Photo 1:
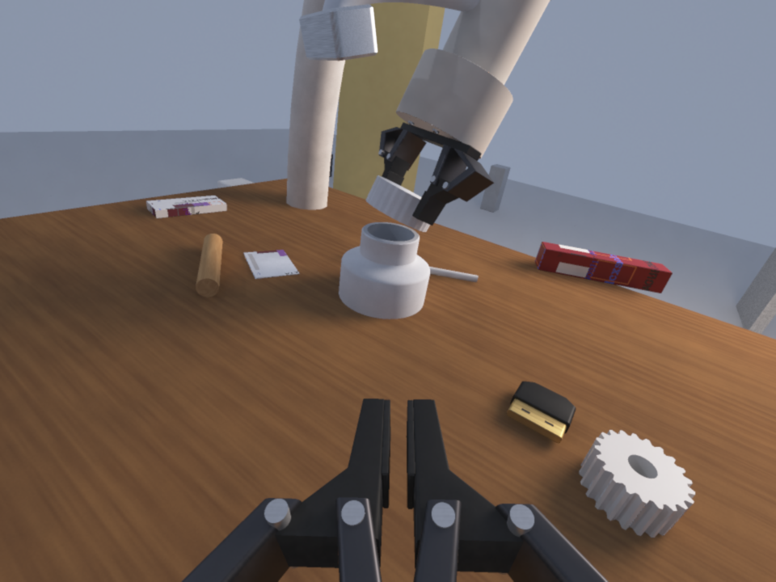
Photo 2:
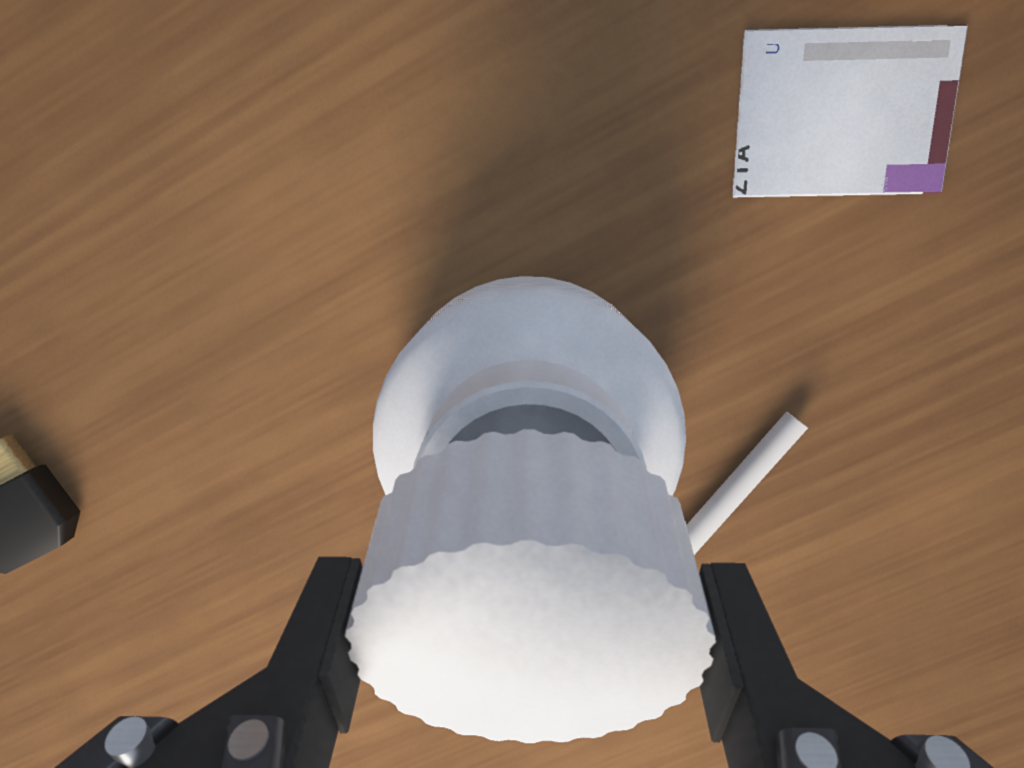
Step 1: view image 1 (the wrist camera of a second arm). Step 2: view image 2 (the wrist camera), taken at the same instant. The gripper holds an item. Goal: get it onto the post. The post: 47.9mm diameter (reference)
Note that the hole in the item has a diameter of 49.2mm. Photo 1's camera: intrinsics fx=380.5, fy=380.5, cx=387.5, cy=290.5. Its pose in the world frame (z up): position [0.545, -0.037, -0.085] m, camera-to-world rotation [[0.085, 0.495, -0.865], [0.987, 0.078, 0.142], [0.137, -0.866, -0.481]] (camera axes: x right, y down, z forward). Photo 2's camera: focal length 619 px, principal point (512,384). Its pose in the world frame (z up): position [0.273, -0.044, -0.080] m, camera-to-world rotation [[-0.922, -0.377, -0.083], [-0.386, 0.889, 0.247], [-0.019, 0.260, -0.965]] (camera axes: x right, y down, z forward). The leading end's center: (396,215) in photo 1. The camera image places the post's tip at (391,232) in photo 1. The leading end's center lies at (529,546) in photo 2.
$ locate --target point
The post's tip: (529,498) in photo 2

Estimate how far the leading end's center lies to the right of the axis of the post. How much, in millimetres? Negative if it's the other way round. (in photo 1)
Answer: 2.2

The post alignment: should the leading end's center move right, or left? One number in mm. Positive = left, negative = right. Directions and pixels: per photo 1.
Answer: 2.2

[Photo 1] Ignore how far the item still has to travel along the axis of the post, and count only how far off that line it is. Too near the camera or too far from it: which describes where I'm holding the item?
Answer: Too far from it.

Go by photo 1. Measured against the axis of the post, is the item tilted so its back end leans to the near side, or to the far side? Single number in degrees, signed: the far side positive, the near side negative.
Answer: 11

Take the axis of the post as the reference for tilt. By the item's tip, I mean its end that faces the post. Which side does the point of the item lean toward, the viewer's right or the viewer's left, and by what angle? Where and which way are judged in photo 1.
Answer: The viewer's left, 19°

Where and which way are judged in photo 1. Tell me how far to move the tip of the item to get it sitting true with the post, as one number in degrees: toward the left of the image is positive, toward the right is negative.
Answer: -19°
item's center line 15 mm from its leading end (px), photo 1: (404,198)
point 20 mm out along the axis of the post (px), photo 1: (394,208)
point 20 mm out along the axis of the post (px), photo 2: (530,551)
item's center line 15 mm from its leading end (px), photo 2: (528,622)
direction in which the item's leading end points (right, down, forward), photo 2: [0.03, -0.59, 0.80]
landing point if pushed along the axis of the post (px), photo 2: (528,510)
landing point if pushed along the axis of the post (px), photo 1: (393,231)

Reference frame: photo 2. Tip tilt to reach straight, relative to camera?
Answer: 21° away from the camera.

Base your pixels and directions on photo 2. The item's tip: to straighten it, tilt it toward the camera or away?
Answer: Away, by 21°.
